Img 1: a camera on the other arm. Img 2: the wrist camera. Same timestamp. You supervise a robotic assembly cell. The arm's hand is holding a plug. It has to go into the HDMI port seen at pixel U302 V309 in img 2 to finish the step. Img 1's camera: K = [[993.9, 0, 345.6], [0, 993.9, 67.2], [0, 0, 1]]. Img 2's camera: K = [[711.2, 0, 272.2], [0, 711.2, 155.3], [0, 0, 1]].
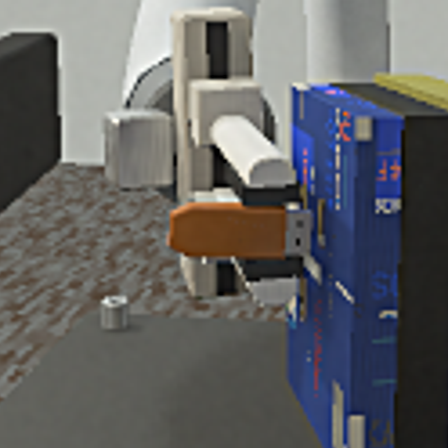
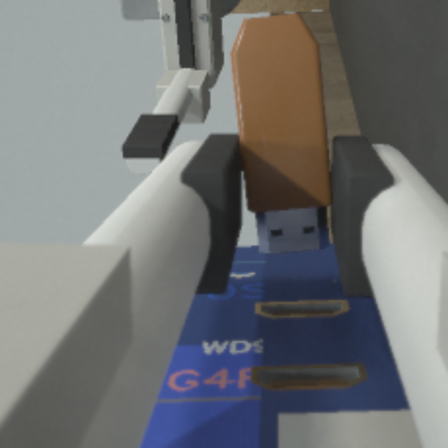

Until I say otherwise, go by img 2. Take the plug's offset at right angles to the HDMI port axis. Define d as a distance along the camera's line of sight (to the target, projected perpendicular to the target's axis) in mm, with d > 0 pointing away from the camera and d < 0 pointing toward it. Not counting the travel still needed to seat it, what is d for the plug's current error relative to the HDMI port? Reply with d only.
13.5
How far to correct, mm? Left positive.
-1.0 mm
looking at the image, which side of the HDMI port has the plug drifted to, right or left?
left
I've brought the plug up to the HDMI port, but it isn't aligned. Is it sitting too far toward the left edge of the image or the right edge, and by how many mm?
The left edge, 1.0 mm
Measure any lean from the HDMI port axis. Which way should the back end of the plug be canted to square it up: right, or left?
It should be canted right.
